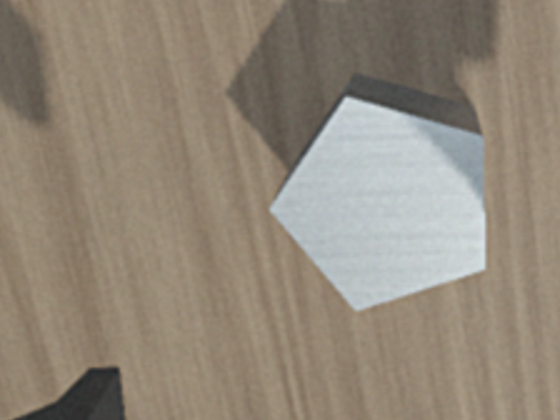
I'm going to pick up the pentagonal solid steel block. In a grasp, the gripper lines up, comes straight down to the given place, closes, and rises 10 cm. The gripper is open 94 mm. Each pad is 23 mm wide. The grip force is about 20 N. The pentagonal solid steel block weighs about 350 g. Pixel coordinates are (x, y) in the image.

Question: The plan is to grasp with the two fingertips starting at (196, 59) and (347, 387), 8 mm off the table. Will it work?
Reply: No
